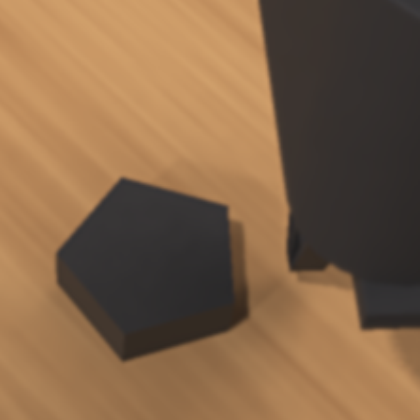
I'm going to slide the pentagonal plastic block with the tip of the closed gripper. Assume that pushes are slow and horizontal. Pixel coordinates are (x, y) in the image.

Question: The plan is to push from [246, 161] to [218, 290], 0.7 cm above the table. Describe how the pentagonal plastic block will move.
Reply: It slides, and turns clockwise by about 45° (seen from above).
